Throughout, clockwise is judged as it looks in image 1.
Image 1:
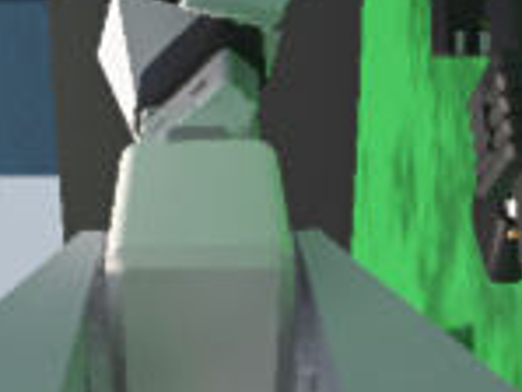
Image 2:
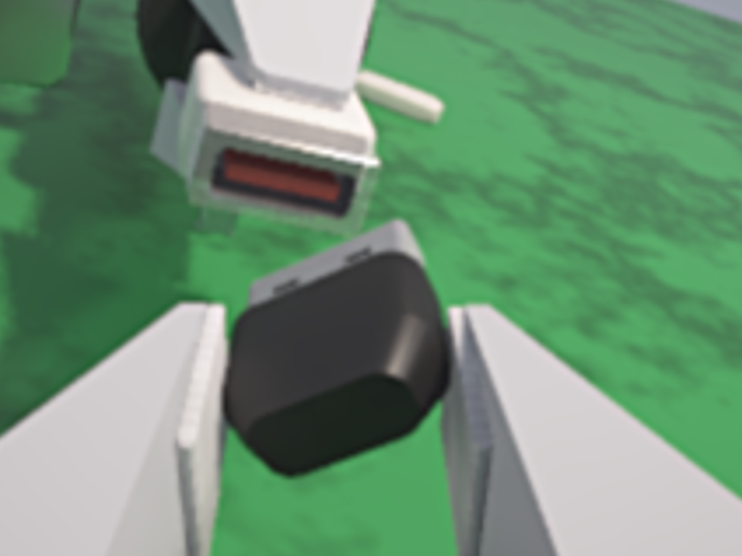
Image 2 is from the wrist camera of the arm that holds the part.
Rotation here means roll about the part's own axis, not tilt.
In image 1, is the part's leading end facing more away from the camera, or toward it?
toward
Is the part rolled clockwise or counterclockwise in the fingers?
clockwise
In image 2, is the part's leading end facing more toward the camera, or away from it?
away
